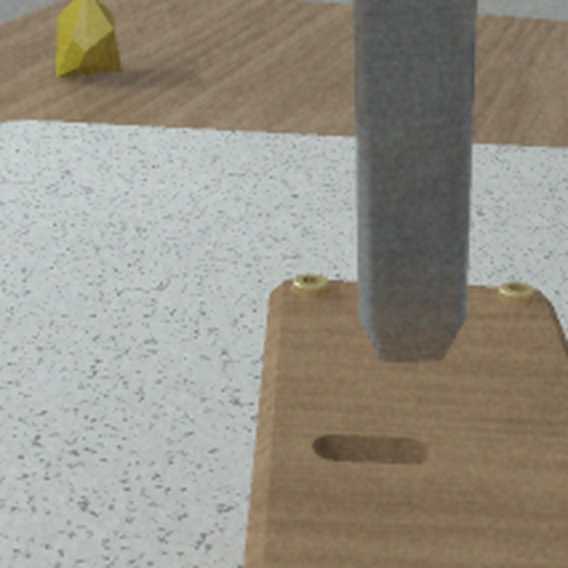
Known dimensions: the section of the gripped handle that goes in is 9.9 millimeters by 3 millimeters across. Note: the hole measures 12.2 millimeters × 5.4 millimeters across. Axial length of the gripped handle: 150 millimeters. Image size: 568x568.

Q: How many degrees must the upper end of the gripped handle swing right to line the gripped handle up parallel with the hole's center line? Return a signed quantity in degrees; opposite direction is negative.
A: 6
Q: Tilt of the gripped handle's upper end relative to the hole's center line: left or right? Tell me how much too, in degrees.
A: 6 deg left
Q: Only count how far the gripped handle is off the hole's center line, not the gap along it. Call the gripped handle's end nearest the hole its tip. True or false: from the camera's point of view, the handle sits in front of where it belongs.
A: True
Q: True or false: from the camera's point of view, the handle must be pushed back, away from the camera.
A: True
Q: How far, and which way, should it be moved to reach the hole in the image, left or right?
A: 2.9 mm left
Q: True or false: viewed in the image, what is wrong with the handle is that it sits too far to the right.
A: True
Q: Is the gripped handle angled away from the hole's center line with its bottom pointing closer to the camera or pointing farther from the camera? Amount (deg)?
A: 3 deg closer
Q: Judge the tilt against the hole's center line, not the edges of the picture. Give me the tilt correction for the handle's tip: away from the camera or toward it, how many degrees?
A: Away from the camera, 3°
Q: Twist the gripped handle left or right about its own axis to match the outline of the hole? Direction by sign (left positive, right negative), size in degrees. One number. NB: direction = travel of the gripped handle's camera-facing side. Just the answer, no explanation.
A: -3
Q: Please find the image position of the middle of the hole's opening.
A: (372, 449)
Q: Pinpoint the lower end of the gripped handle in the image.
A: (412, 358)
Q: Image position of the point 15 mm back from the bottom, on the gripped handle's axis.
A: (413, 200)
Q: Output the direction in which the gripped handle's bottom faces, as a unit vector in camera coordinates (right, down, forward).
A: [0.09, 0.86, 0.50]
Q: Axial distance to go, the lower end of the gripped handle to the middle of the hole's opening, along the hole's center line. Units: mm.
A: 12.0 mm
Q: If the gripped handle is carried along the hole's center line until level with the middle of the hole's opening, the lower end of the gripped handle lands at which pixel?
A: (399, 465)
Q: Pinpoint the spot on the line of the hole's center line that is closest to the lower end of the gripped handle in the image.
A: (382, 343)
